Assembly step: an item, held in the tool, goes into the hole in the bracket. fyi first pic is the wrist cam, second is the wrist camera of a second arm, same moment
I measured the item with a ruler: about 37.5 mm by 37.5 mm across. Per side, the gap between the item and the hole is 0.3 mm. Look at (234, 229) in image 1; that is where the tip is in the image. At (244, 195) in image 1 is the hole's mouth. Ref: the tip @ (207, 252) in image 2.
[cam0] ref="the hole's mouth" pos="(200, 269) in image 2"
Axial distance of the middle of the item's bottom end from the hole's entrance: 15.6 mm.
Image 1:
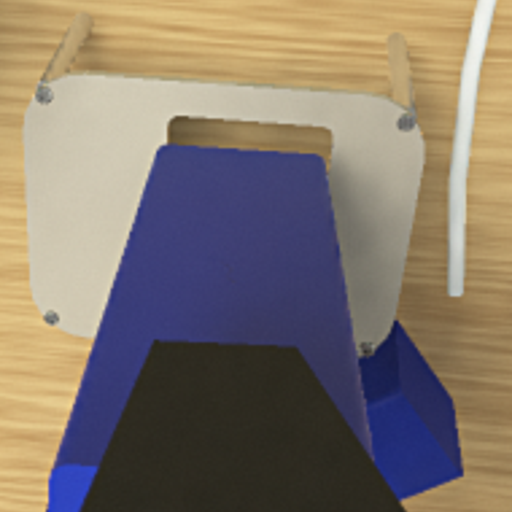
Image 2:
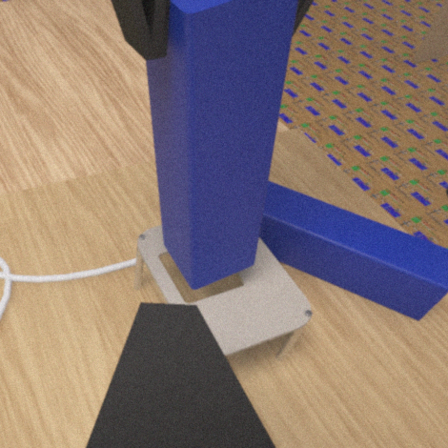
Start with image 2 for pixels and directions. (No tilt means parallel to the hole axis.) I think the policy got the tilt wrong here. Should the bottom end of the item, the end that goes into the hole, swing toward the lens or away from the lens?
toward
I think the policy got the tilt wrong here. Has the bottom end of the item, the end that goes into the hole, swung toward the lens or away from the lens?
away
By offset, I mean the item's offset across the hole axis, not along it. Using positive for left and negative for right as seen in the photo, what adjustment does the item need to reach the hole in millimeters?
+1 mm
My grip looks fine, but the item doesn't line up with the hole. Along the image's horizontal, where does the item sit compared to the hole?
To the right of it.
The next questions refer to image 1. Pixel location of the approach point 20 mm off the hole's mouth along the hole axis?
(238, 237)
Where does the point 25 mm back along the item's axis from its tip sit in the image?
(231, 270)
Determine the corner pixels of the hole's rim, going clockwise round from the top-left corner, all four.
(168, 115), (334, 127), (315, 271), (162, 257)
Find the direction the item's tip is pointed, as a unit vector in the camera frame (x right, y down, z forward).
[0.11, -0.43, 0.89]
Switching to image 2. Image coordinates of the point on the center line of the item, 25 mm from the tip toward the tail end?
(208, 221)
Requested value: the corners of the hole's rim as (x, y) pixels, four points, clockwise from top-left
(156, 254), (213, 238), (246, 284), (186, 304)
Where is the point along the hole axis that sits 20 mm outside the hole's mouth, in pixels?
(207, 246)
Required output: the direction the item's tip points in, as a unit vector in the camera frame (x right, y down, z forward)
[0.12, 0.57, 0.81]
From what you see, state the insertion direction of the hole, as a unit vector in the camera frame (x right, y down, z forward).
[-0.05, 0.60, 0.80]
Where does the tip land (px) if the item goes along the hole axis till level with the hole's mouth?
(202, 270)
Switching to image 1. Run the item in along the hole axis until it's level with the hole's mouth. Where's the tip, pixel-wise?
(239, 197)
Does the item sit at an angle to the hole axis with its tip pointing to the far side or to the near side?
Far side
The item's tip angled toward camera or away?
away
